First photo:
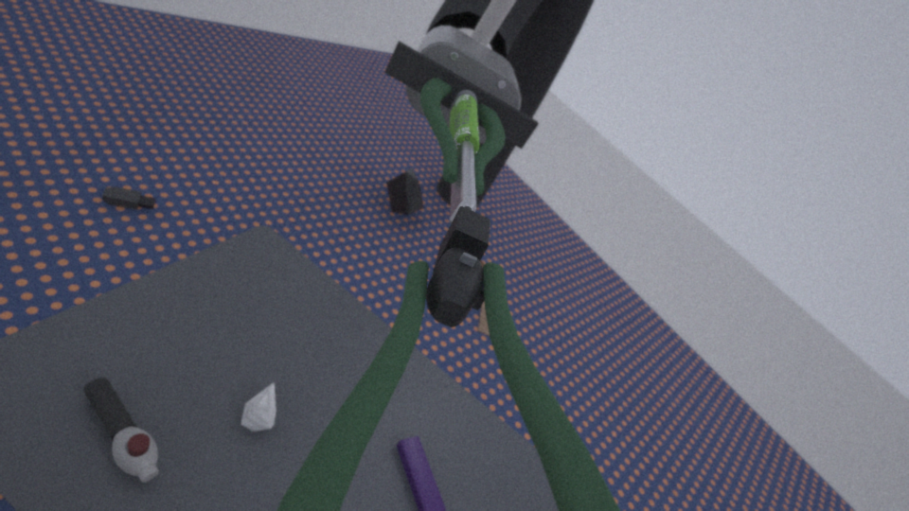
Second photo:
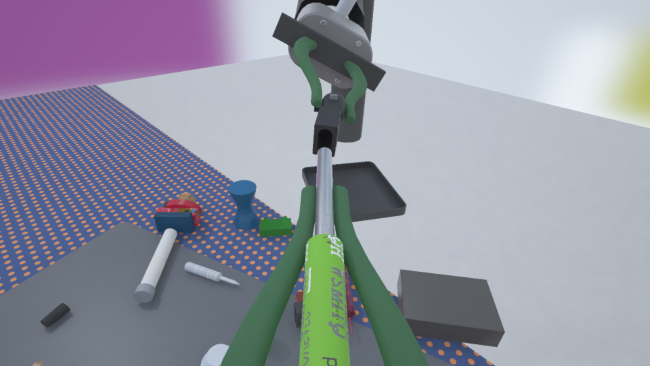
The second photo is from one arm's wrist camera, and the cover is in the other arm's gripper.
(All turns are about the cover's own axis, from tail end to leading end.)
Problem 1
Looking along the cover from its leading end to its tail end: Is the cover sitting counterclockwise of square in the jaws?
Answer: yes
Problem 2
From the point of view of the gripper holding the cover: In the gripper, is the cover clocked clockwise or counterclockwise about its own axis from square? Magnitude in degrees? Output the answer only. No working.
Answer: 23 deg clockwise
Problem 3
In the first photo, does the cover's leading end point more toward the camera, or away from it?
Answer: away
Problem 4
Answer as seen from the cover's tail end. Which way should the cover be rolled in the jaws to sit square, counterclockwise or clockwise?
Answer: counterclockwise
